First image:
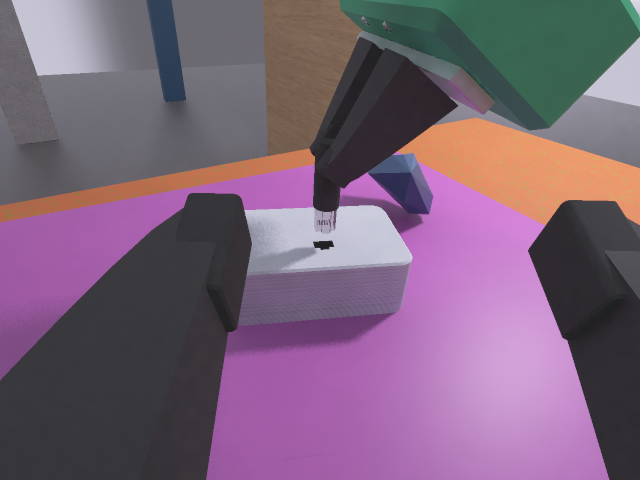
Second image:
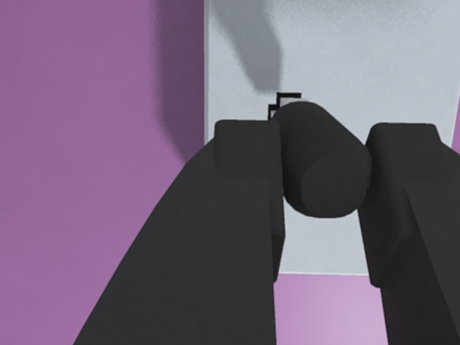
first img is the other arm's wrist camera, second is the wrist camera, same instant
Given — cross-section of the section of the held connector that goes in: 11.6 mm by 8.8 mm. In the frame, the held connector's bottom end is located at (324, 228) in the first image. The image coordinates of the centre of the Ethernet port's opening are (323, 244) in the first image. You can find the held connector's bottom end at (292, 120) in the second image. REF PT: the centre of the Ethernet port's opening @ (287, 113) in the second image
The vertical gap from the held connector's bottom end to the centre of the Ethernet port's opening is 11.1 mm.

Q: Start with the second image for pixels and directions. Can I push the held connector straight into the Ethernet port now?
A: Yes. It's lined up and straight, so push it straight in.

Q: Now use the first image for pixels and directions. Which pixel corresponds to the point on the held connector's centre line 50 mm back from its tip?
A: (329, 146)

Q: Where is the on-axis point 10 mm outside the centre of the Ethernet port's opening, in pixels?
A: (324, 230)

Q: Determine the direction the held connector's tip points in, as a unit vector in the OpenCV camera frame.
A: [-0.05, 0.84, 0.55]

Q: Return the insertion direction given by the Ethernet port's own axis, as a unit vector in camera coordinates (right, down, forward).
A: [-0.04, 0.83, 0.55]

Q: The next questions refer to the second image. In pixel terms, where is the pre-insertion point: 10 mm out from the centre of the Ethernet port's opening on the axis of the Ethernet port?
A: (291, 120)

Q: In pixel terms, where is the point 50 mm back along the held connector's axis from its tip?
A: (330, 182)

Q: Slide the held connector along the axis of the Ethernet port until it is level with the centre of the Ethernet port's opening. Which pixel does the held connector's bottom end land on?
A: (287, 113)

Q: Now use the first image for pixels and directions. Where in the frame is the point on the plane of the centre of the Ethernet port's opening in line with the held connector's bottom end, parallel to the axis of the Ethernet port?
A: (323, 244)
